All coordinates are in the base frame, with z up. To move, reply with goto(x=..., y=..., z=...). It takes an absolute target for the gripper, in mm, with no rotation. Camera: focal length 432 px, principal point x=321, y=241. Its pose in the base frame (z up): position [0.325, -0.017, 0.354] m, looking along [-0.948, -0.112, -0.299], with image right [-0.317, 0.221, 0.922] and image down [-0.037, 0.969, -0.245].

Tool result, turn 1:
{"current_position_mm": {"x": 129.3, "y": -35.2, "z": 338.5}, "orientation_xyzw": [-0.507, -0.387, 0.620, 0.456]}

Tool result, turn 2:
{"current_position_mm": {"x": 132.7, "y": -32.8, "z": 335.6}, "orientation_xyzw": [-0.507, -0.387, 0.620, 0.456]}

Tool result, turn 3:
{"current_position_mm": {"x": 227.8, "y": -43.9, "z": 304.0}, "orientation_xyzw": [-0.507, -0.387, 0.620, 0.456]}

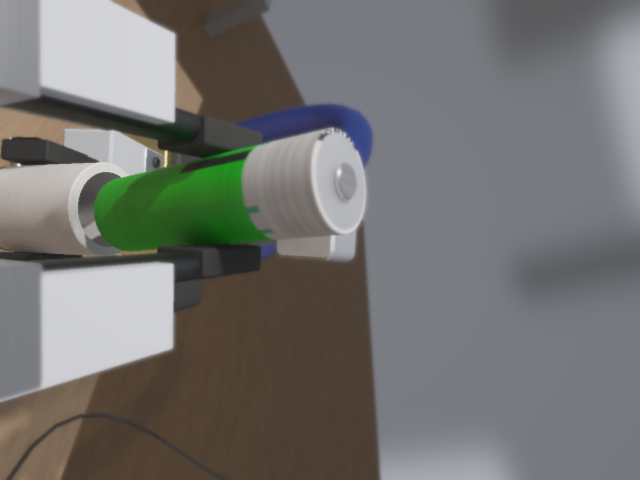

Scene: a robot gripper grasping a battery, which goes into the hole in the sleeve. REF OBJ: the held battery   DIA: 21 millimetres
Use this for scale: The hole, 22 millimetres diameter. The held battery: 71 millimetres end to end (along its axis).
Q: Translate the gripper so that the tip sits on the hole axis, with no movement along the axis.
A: goto(x=226.4, y=-45.4, z=304.4)
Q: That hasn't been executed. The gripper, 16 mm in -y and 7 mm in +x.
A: goto(x=234.8, y=-59.9, z=304.0)
